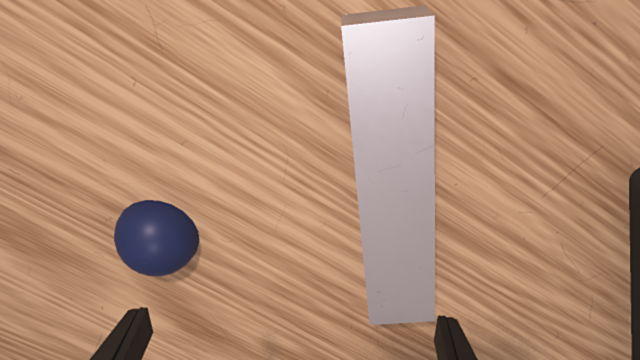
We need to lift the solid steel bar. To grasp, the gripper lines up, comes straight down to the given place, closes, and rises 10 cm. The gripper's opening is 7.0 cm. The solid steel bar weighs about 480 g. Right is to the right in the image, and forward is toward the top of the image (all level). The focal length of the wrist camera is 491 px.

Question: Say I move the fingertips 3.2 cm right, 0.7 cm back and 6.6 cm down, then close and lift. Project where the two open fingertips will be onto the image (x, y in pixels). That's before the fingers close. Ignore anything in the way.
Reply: [300, 202] and [491, 206]

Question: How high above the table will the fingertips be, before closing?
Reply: 1.9 cm

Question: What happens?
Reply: The fingers miss it, and close on air.

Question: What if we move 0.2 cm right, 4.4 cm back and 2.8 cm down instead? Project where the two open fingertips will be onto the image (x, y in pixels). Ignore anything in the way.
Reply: [207, 352] and [413, 359]

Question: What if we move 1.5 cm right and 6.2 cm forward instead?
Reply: [176, 76] and [562, 81]

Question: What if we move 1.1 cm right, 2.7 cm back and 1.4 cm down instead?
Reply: [217, 349] and [452, 357]

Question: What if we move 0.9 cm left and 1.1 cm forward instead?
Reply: [105, 284] and [401, 292]

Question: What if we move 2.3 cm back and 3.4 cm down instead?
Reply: [197, 293] and [409, 298]
